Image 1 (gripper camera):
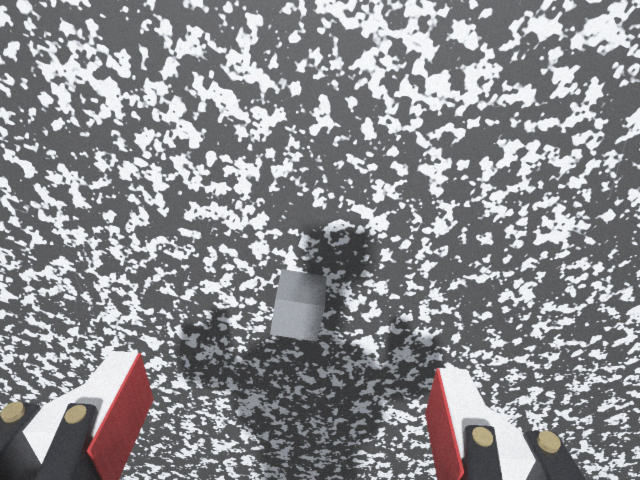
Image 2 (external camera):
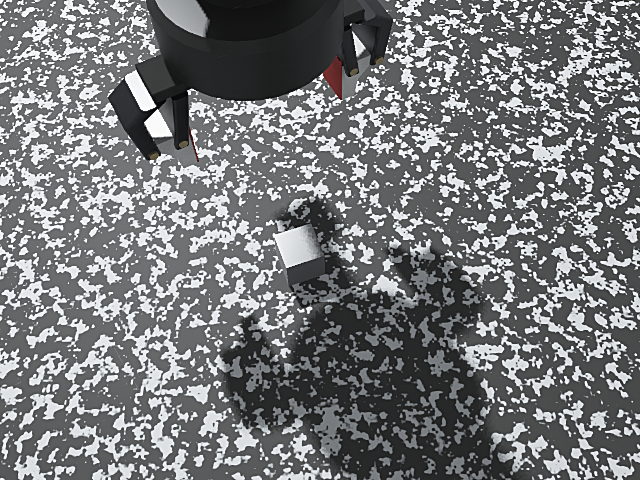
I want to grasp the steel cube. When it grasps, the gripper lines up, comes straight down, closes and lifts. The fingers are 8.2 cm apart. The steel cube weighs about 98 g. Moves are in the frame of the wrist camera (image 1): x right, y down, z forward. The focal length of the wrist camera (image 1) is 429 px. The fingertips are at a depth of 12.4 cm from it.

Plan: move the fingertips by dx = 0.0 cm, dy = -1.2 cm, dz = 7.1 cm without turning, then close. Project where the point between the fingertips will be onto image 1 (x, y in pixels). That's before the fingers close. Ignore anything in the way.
[299, 304]

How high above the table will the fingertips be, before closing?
2.6 cm

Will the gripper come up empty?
Yes.
